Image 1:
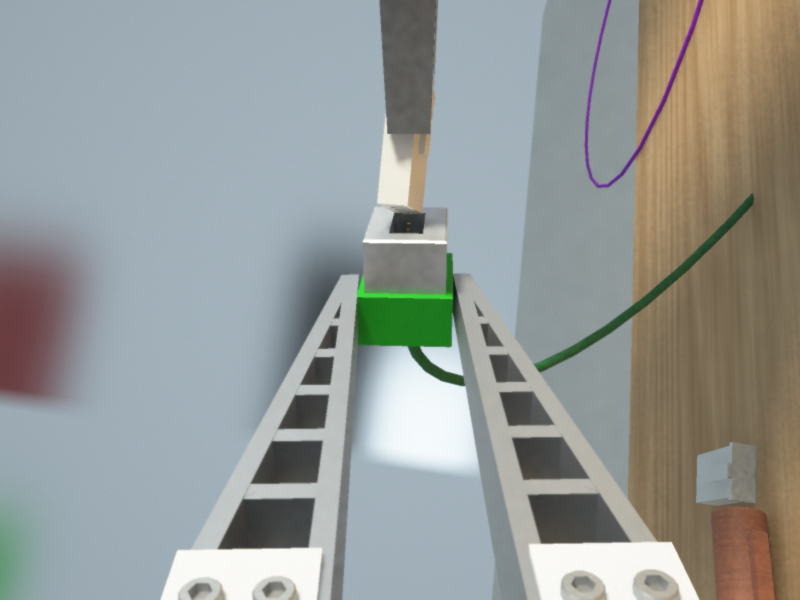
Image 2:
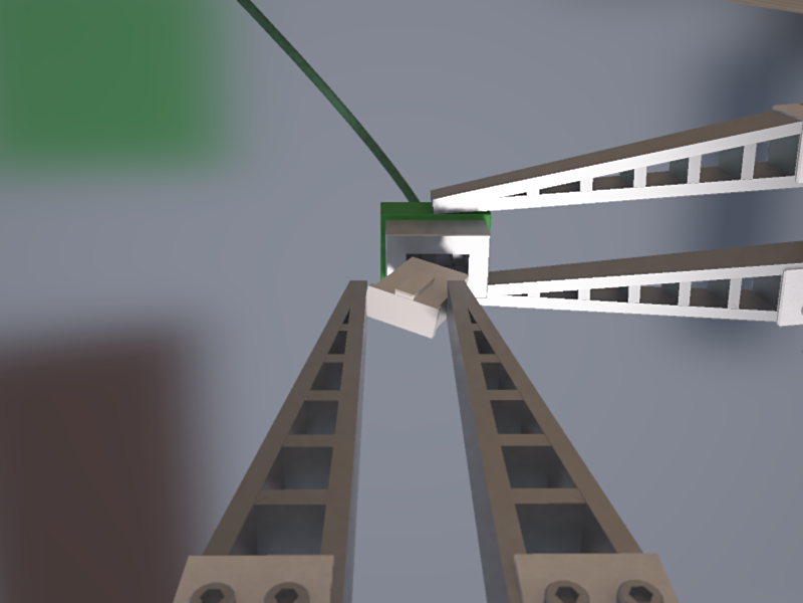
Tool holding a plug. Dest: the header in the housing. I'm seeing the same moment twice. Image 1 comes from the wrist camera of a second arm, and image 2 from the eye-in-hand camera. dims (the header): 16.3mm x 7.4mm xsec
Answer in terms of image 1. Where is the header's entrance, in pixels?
[407, 222]
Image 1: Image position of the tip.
[400, 209]
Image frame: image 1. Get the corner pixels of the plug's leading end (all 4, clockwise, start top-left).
[377, 204], [407, 206], [422, 214], [394, 212]
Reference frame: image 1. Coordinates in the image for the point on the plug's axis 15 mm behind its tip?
[406, 143]
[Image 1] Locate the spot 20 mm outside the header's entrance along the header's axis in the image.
[407, 133]
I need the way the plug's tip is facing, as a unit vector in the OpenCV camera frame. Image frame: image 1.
[-0.09, 1.00, 0.02]
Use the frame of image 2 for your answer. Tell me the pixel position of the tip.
[438, 277]
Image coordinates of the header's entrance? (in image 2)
[437, 267]
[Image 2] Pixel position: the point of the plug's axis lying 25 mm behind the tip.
[403, 308]
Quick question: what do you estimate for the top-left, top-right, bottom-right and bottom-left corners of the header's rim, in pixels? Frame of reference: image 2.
[405, 253], [469, 253], [468, 280], [405, 280]
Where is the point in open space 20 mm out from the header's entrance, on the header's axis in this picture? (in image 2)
[442, 298]
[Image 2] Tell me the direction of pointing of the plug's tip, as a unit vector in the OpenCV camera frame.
[0.35, -0.30, 0.88]
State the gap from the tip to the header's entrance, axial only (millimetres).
3 mm
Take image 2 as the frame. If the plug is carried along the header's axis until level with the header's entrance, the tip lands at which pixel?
[437, 273]
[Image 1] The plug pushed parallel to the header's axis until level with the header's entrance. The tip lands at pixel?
[400, 222]
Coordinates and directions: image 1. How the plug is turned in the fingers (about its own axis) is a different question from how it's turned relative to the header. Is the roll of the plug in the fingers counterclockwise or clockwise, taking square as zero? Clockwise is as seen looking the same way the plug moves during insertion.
clockwise
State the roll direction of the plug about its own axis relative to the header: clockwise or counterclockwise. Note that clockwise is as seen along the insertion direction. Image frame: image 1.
clockwise
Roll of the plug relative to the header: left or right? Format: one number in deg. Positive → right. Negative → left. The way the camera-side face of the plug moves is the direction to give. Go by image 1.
-11
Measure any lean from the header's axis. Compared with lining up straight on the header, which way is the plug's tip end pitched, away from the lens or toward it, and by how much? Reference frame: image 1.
Toward the lens, 21°
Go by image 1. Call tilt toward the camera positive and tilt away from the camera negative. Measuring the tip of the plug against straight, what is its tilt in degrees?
+21°
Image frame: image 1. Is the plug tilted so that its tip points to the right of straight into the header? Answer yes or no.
no
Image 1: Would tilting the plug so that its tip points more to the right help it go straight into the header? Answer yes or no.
yes
